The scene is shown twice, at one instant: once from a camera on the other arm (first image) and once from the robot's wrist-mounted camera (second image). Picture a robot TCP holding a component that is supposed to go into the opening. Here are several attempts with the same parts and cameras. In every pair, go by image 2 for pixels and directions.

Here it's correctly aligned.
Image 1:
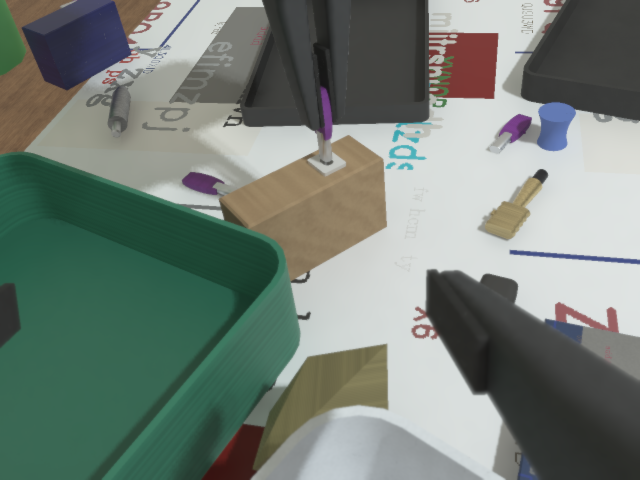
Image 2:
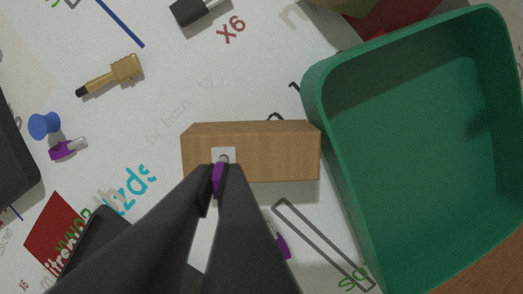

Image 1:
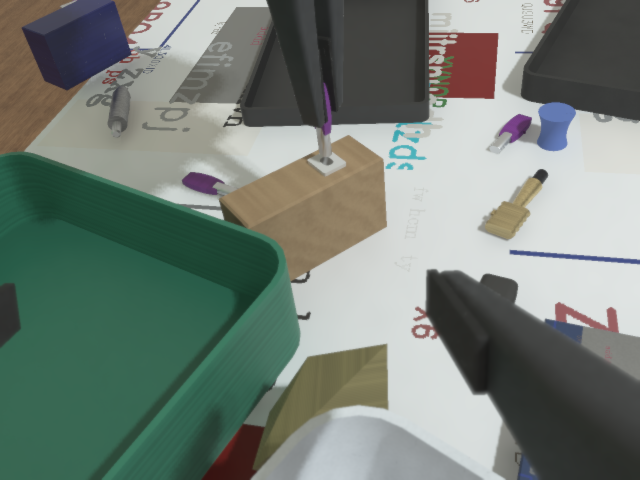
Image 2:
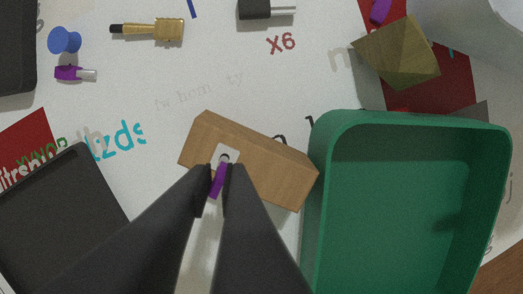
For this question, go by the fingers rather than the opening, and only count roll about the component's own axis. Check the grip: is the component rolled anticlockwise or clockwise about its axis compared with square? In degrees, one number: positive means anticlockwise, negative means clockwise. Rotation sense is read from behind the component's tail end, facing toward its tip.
-26.0
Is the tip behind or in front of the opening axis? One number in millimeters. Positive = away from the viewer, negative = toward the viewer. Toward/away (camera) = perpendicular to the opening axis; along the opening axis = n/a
-0.1
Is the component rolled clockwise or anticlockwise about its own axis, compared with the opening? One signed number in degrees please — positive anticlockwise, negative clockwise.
0.0
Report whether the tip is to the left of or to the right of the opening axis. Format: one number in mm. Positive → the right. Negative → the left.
0.0
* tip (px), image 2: (223, 162)
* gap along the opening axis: 4.1 mm

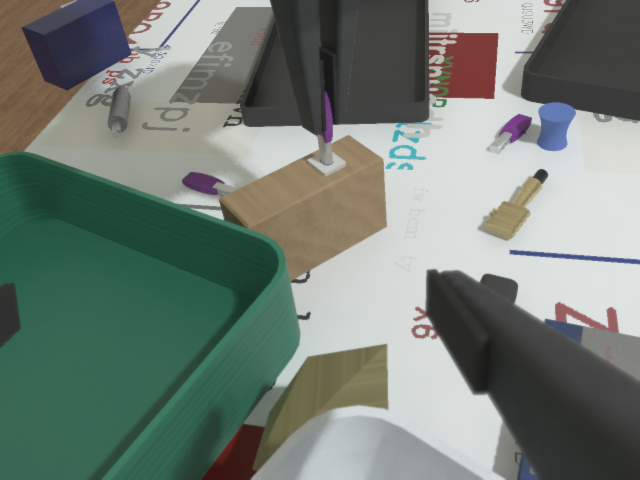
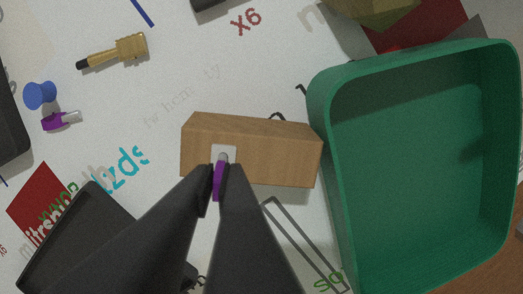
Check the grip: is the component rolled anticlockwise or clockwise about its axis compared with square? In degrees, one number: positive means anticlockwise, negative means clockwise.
-8.0
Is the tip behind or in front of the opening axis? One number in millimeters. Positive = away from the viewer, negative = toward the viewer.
-0.1
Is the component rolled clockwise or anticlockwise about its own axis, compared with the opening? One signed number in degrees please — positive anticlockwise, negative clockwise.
0.0
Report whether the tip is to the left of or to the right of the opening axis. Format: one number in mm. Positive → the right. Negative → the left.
-0.1
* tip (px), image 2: (222, 159)
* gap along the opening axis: 0.2 mm
